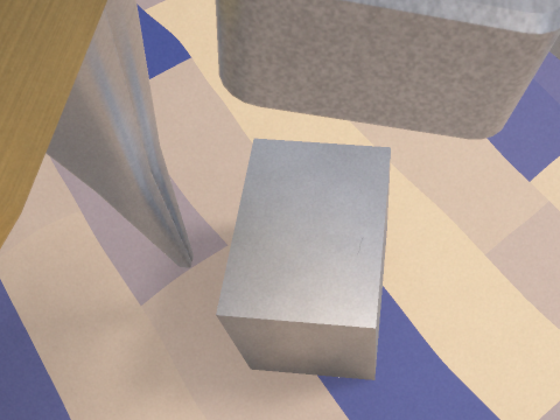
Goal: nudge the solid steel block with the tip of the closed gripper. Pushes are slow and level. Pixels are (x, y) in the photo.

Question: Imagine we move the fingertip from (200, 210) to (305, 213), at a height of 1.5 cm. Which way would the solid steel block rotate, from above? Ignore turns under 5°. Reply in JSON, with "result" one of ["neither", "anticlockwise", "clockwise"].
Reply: {"result": "clockwise"}
